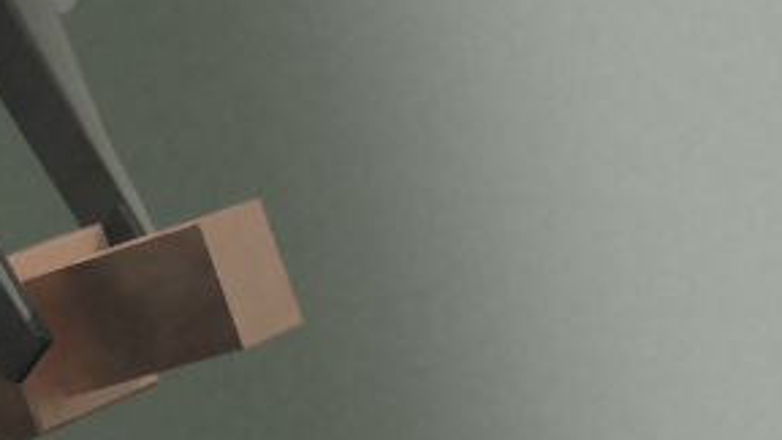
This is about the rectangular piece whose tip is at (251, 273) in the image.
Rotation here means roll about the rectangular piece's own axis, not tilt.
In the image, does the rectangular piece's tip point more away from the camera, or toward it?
toward
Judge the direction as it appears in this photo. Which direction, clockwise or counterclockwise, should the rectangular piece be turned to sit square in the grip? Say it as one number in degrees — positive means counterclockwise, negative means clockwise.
-12
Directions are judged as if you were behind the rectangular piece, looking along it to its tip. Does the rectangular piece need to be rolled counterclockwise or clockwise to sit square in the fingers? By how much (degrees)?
counterclockwise, 12°
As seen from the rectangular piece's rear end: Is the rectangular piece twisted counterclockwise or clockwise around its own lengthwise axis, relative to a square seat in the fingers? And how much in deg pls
clockwise, 12°
